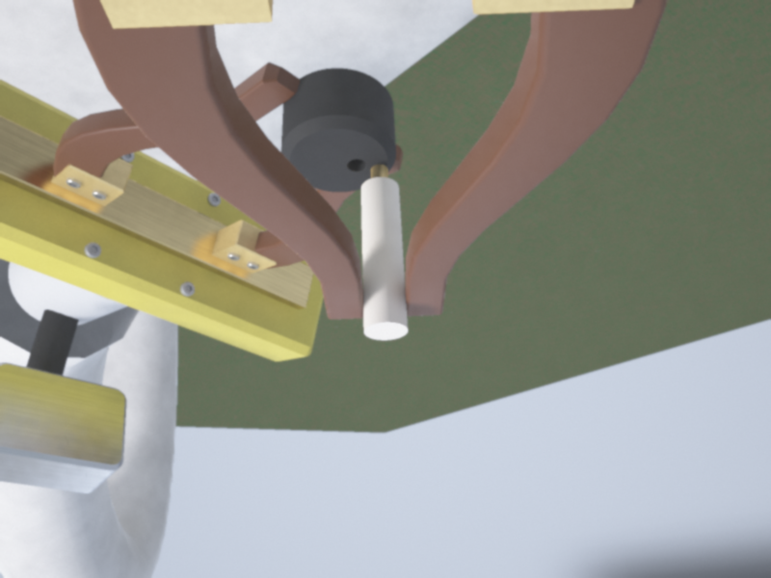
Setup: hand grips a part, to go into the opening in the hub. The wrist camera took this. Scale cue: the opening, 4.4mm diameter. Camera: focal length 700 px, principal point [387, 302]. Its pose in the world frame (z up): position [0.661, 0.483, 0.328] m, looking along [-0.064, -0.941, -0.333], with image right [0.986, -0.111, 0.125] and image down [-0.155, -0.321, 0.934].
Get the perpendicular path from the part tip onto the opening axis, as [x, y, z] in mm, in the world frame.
[-5.0, 1.1, -0.5]
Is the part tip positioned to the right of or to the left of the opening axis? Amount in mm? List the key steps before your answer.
Leading end at [379, 169], opening at [356, 165]
Gap along the axis ≈ 0.9 mm
Pushed straight in, it lands at [379, 166]
Its miss has a component of 22.2 px right
Scale that way ≈ 4.32 px/mm
Offset = 22.2 / 4.32 = 5.1 mm
Answer: 5.1 mm right
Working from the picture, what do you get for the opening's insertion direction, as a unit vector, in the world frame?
[0.07, -0.16, -0.99]
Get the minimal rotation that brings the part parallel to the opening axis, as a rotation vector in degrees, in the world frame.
[-2, 0, 0]
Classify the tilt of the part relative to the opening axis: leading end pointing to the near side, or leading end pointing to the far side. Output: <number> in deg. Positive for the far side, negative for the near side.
-2
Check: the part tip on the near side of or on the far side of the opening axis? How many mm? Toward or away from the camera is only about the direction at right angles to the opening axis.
0.4 mm to the far side
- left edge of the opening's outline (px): [347, 165]
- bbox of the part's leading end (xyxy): [370, 164, 387, 174]
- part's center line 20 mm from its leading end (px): [382, 243]
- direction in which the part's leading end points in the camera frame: [-0.04, -0.90, 0.44]
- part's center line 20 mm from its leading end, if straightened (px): [382, 242]
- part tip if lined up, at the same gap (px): [356, 168]
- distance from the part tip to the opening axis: 5.2 mm
